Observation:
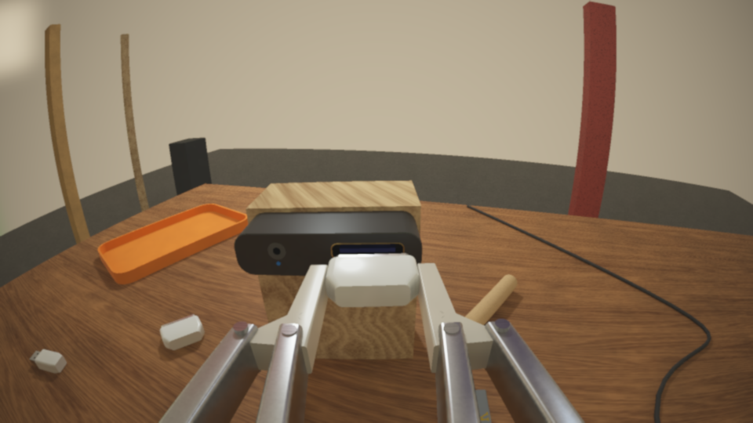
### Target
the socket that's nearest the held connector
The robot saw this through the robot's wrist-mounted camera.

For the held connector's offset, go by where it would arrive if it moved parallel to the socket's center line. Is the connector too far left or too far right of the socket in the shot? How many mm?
Right, 2.3 mm
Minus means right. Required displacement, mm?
2.3 mm
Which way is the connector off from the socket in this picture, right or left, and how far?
Right, 2.3 mm
